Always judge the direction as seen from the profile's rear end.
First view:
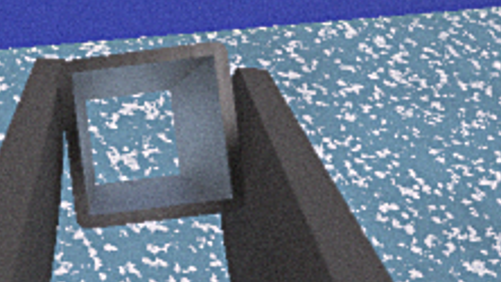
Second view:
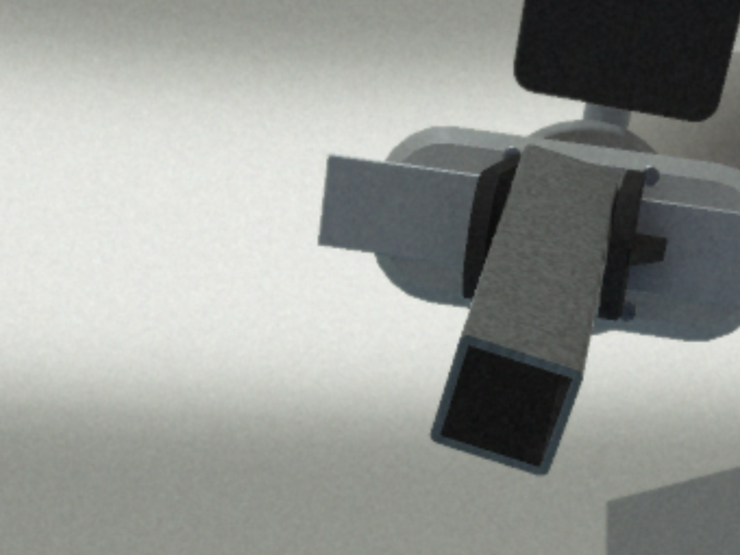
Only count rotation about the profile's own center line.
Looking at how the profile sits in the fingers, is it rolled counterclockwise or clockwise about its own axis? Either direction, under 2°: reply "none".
counterclockwise

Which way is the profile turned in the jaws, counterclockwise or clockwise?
counterclockwise
